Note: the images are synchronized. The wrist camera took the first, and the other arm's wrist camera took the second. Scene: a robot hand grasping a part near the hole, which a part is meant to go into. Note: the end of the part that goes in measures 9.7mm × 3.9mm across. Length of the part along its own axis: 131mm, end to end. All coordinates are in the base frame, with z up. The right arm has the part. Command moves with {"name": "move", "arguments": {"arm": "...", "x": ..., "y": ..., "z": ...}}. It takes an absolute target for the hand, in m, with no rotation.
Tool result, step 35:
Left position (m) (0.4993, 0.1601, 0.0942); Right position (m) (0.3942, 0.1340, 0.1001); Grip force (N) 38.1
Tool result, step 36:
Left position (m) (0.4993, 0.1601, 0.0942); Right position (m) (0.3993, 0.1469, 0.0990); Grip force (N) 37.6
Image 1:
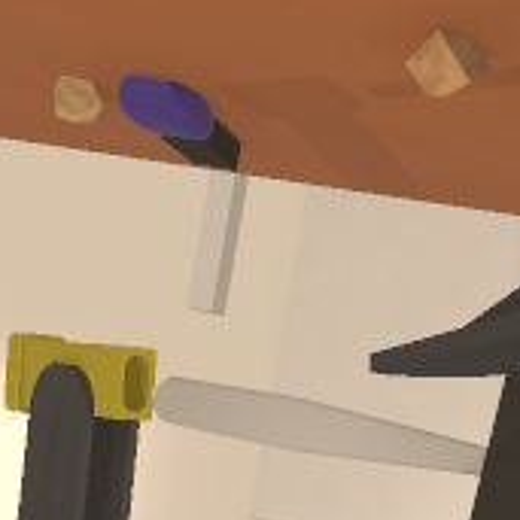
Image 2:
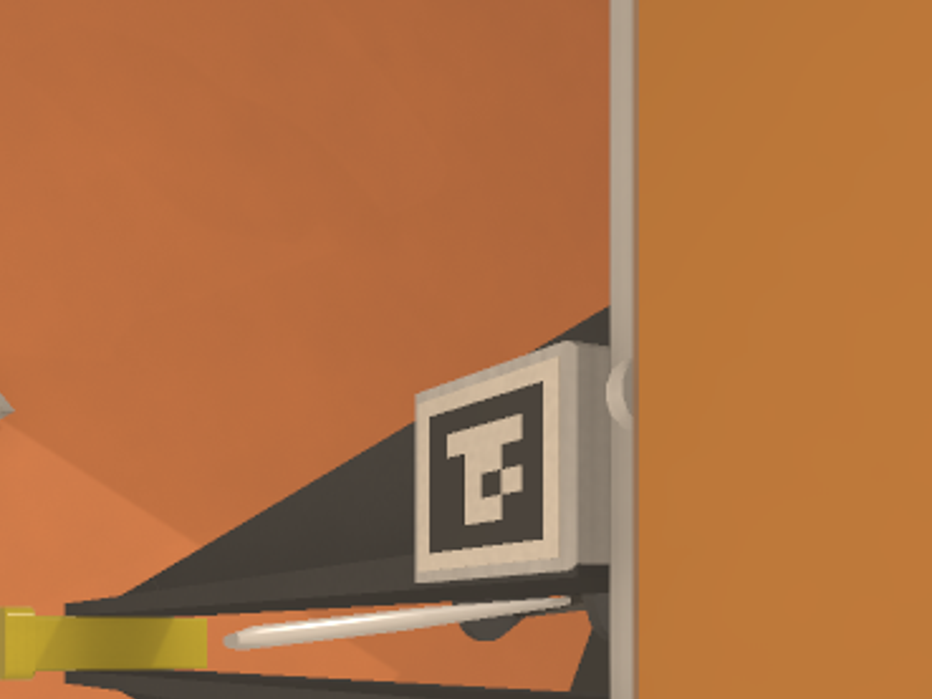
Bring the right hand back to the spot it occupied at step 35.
{"name": "move", "arguments": {"arm": "right", "x": 0.3942, "y": 0.1340, "z": 0.1001}}

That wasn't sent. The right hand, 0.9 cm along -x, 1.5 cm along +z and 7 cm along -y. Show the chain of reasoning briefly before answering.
Now at (0.3993, 0.1469, 0.0990)
Move by (-0.0090, -0.0700, 0.0150)
x: 0.3993 - 0.0090 = 0.3903
y: 0.1469 - 0.0700 = 0.0769
z: 0.0990 + 0.0150 = 0.1140
=> {"name": "move", "arguments": {"arm": "right", "x": 0.3903, "y": 0.0769, "z": 0.1140}}
